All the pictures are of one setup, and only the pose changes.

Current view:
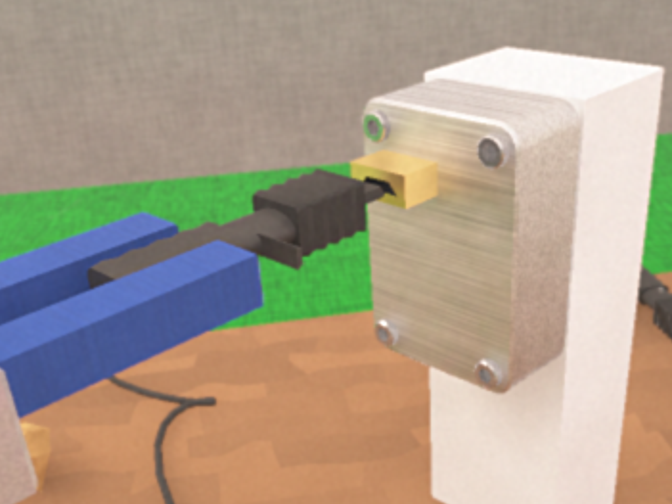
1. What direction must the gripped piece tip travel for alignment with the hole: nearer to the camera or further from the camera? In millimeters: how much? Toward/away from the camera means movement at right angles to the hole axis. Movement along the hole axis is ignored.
0 mm
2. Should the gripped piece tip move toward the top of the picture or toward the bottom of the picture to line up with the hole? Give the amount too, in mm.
0 mm

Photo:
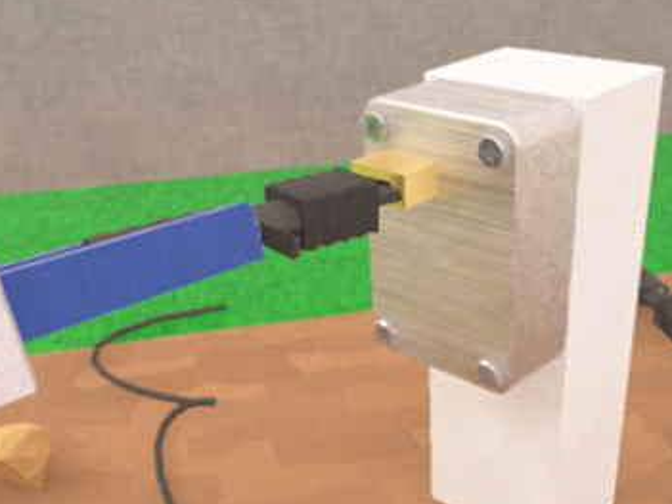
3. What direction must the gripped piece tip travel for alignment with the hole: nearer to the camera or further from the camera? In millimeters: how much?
5 mm further
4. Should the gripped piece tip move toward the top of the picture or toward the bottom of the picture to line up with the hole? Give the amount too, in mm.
2 mm up

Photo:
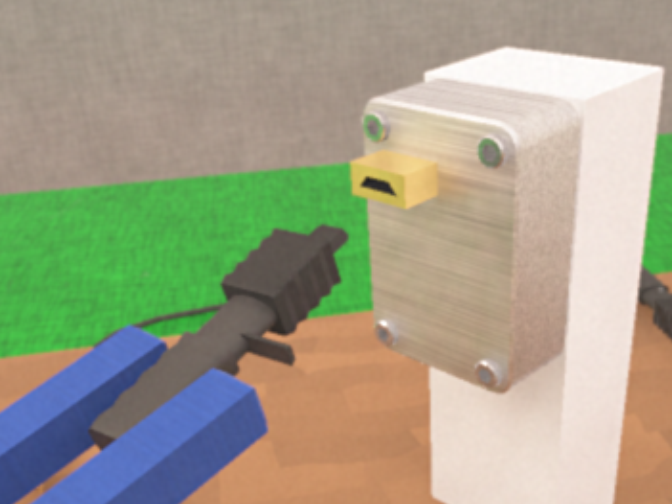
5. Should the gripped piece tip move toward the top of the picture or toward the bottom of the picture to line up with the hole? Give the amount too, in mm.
5 mm up

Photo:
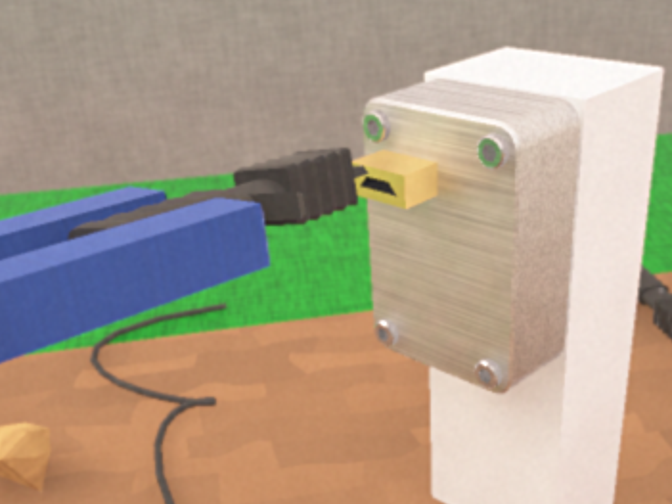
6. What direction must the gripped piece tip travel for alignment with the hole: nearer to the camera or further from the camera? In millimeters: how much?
6 mm further
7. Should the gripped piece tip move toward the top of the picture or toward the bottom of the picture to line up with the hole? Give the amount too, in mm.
5 mm down

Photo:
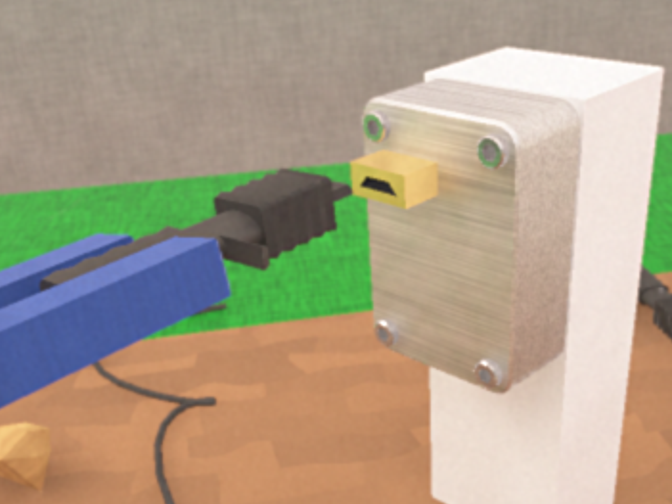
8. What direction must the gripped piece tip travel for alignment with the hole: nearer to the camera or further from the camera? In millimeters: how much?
3 mm further
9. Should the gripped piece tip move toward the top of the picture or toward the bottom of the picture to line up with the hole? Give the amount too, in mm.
3 mm down

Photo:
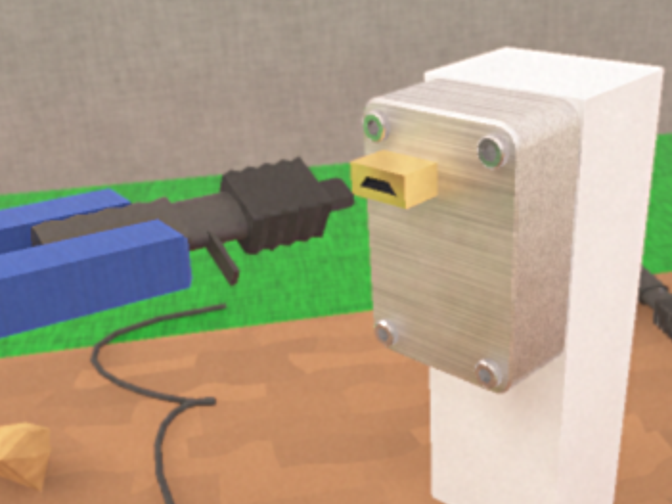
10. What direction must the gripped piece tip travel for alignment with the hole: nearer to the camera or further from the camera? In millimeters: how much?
3 mm nearer
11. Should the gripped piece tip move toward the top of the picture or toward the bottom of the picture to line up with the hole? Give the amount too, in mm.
2 mm down

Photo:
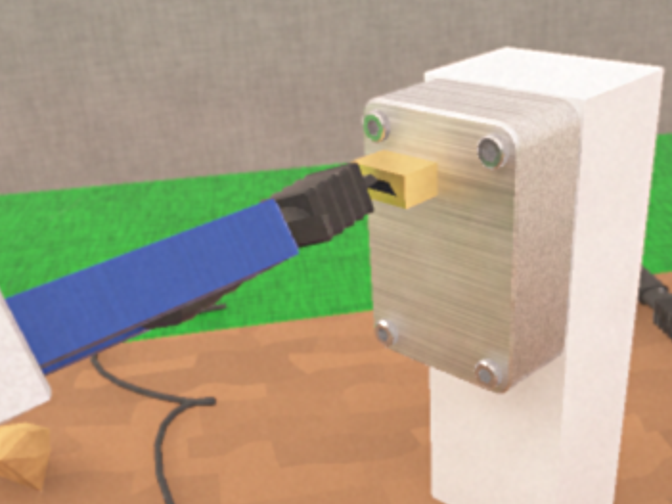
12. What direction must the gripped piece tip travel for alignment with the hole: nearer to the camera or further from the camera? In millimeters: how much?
2 mm nearer
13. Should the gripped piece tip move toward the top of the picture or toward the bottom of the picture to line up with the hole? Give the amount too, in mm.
2 mm down

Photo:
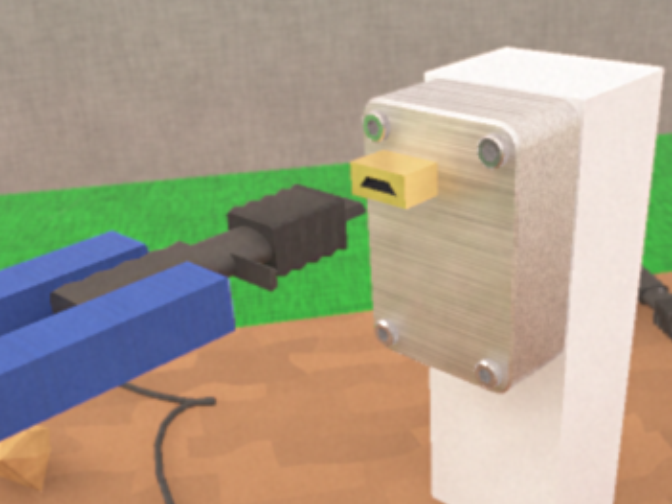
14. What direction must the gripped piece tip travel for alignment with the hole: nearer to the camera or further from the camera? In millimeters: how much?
3 mm further
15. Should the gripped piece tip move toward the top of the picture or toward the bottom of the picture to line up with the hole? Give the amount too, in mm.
1 mm up
